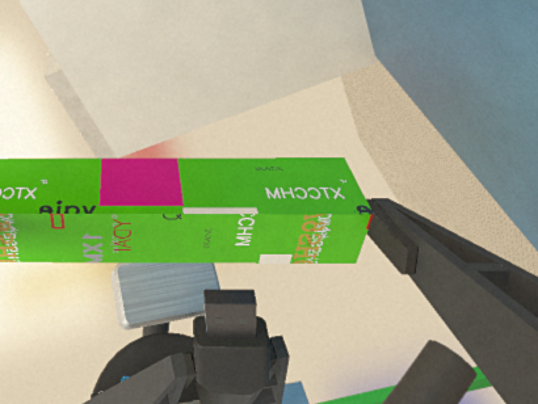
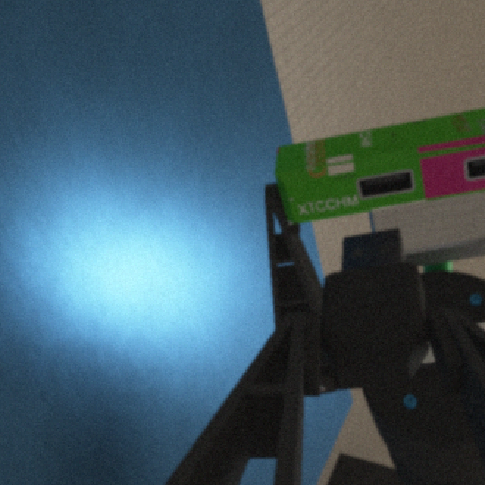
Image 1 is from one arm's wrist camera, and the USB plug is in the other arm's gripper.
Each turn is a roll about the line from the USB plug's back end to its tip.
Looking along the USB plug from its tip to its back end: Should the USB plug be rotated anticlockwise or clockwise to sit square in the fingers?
Anticlockwise
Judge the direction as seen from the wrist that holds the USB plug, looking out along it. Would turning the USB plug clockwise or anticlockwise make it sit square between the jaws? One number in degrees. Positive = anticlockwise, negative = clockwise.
-15
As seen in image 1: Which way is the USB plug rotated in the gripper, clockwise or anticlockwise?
Clockwise
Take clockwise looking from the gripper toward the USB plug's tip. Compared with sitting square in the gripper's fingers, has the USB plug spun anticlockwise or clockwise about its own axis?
Anticlockwise
